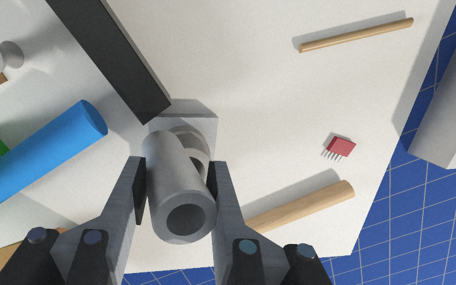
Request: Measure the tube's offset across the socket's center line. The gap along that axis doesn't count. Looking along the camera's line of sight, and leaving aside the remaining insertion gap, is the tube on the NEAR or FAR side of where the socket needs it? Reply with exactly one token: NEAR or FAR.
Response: NEAR

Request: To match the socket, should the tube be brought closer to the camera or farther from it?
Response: Farther

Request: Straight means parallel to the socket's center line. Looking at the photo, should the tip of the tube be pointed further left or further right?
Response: It should be pointed further right.

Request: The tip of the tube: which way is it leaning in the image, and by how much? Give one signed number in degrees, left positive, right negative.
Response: 8°

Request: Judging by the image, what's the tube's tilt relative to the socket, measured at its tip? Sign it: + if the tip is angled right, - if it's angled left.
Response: -8°

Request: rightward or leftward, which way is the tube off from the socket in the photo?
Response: leftward

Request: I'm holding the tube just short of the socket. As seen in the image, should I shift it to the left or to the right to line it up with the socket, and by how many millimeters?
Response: To the right, 13.7 mm
